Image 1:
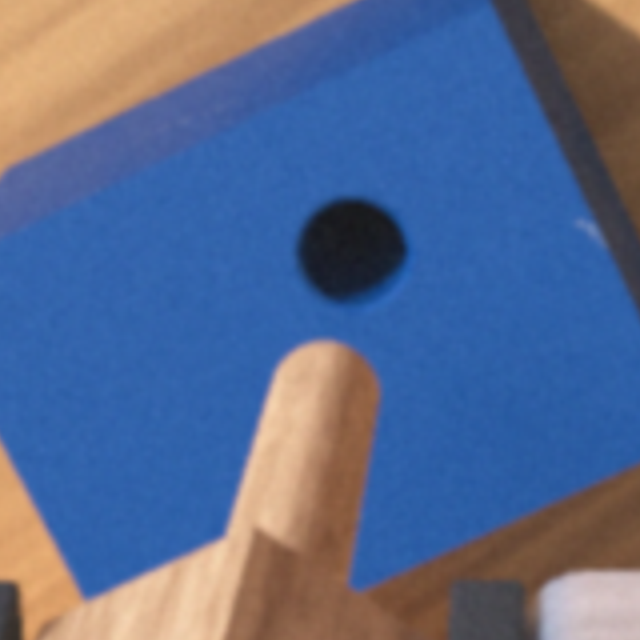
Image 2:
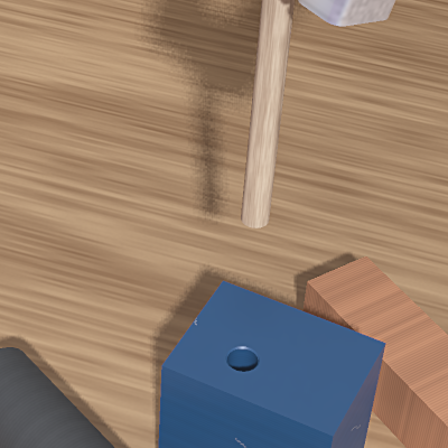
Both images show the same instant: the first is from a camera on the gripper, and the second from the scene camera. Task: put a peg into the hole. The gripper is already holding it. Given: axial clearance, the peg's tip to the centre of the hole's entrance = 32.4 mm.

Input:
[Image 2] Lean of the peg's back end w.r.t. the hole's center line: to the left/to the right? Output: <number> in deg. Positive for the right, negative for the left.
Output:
0.2
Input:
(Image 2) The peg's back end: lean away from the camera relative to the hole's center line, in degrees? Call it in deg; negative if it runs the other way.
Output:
0.0
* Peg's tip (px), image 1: [326, 394]
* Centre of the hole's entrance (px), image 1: [354, 254]
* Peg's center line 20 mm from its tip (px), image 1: [296, 519]
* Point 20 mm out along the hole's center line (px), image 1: [334, 337]
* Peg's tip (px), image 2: [254, 218]
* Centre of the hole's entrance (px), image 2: [242, 358]
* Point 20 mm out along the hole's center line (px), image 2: [251, 275]
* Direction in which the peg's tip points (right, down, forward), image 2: [-0.04, 0.72, 0.69]
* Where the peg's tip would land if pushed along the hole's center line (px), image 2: [240, 358]
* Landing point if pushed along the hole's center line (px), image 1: [359, 250]
